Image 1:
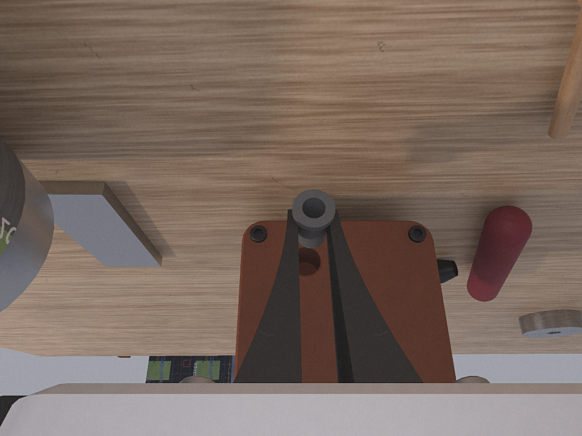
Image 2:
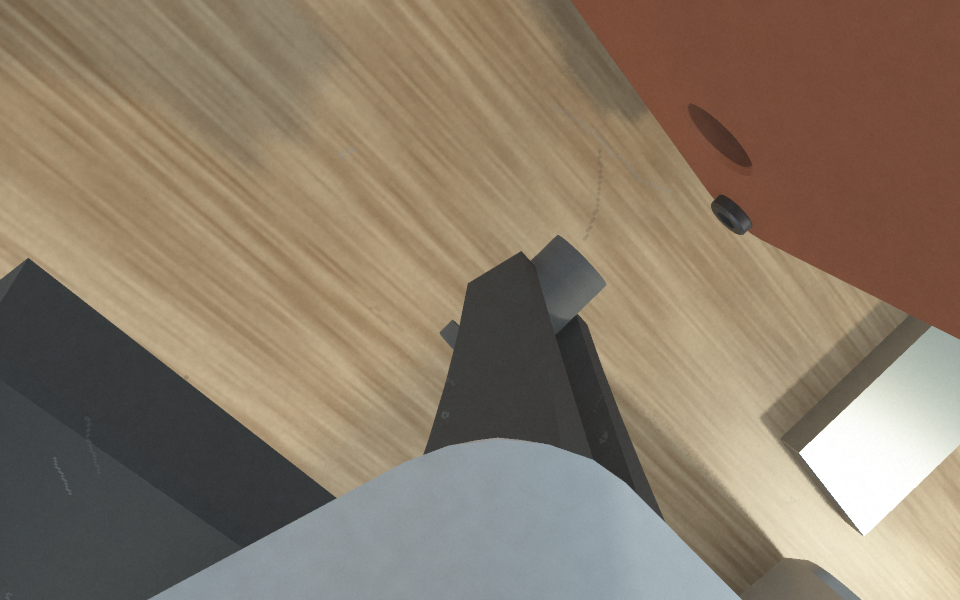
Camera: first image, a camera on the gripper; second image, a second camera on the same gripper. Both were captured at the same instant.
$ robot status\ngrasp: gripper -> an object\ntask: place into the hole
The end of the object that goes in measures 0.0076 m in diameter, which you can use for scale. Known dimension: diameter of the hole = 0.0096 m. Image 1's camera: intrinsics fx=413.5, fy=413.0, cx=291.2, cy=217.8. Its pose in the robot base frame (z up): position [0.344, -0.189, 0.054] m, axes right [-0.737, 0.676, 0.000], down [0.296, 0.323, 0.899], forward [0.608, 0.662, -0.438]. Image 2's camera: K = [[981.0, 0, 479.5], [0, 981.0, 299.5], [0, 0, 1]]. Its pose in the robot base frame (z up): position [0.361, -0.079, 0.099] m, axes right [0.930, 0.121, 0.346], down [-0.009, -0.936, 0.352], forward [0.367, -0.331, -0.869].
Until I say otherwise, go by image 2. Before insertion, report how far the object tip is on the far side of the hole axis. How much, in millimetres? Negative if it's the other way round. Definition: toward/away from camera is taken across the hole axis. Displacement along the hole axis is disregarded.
0
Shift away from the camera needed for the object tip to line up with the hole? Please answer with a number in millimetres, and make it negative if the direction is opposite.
0
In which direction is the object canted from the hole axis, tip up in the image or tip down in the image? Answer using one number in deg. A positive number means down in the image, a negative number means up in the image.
-0.1
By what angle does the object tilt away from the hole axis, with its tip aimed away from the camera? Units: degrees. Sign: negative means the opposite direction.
0.1
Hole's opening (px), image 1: [305, 260]
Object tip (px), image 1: [311, 235]
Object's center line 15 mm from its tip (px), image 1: [313, 210]
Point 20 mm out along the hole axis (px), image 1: [307, 235]
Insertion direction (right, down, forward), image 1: [0.00, 0.44, 0.90]
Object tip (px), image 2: [581, 260]
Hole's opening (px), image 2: [715, 139]
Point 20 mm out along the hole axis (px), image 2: [584, 267]
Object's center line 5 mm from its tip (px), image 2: [548, 292]
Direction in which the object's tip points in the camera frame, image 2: [0.72, -0.70, 0.01]
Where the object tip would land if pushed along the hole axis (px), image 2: [711, 133]
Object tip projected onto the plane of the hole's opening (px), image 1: [308, 260]
